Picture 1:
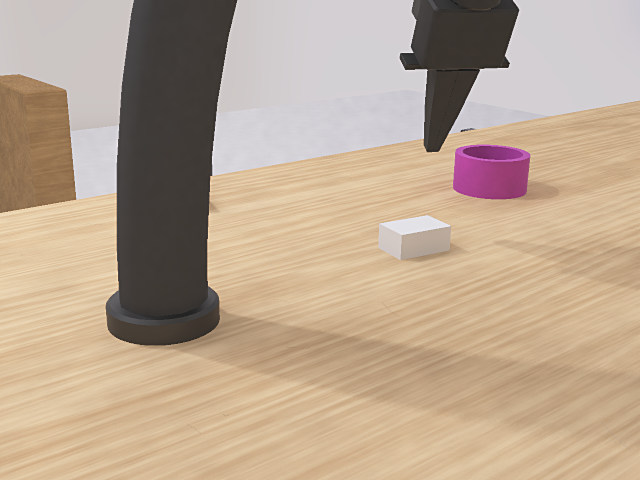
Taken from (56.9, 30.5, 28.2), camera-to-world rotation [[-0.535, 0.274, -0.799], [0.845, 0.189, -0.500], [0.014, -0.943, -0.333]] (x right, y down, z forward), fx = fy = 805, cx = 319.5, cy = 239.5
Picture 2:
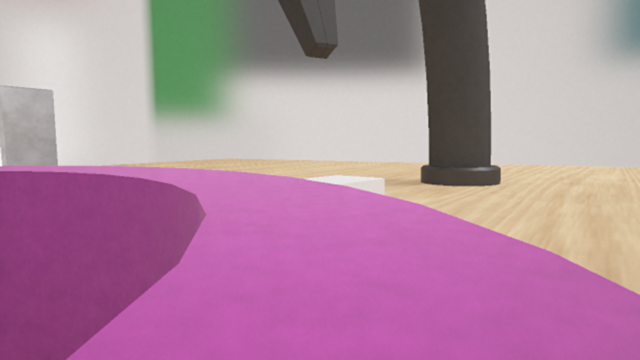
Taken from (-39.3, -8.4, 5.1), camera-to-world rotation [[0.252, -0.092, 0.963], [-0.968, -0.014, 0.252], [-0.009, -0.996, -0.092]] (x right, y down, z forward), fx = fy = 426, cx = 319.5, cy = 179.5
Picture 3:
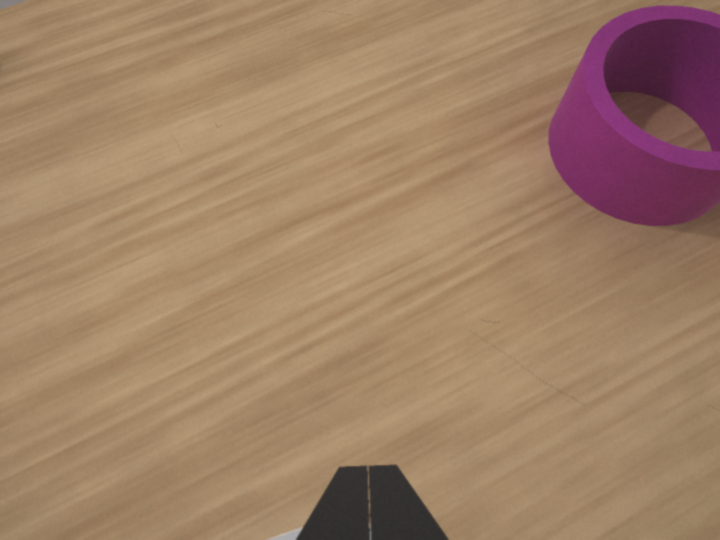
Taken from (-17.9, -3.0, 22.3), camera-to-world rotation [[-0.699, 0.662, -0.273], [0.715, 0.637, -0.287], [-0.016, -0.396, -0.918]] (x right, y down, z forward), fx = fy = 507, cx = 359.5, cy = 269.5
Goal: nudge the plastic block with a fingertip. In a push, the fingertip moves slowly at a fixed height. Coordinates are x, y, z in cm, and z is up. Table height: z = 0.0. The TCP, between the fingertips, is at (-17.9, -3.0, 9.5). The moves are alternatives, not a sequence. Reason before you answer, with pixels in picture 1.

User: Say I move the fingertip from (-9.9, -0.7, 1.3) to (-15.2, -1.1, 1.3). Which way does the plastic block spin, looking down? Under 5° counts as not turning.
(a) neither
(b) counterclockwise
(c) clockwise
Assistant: Center of mass: (414, 237)
Path: (412, 250) to (432, 235)
Looking along the push, its line passes 1.4 cm right of the center of mass.
Pushing on the right turns it counterclockwise.
Answer: b

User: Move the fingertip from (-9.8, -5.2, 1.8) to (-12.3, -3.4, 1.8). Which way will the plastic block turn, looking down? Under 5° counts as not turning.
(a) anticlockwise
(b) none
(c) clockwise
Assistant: Center of mass: (414, 237)
Path: (372, 237) to (399, 234)
The line of the push goes through the center of mass.
That leaves almost no lever to turn it.
Answer: b

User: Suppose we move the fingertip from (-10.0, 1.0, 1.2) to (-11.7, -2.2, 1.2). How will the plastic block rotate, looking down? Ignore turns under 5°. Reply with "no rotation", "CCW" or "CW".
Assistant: Center of mass: (414, 237)
Path: (429, 254) to (407, 243)
Looking along the push, its line passes 1.6 cm left of the center of mass.
Pushing on the left turns it clockwise.
Answer: CW
